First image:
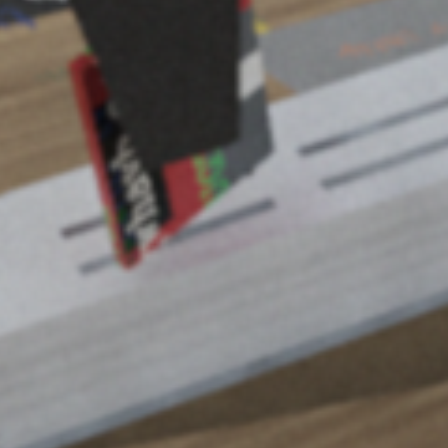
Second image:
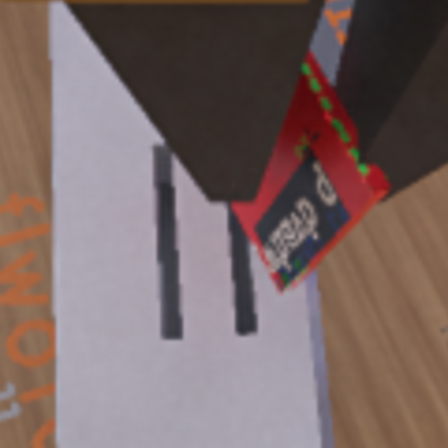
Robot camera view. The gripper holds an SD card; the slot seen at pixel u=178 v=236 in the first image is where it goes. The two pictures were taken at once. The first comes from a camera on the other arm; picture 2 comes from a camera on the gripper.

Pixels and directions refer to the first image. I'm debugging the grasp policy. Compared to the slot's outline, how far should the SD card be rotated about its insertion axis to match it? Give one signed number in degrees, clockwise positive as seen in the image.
24°
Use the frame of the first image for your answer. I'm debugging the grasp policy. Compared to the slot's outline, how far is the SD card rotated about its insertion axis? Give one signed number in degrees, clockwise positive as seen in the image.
-24°
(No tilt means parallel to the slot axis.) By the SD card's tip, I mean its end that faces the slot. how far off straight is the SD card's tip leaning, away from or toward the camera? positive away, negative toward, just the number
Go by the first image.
+14°
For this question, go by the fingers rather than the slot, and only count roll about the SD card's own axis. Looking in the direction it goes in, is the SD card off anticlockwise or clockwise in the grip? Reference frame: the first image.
anticlockwise
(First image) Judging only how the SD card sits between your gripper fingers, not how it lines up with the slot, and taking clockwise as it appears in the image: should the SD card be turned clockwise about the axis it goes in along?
Yes
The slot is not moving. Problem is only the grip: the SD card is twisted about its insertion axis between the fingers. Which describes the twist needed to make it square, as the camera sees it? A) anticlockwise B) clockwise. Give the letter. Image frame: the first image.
B
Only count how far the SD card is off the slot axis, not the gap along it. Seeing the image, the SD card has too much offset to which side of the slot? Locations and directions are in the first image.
The right
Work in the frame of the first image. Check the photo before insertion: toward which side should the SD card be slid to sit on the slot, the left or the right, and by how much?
The left, 3.0 mm
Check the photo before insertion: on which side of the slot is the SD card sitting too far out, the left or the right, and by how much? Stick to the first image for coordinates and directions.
The right, 3.0 mm
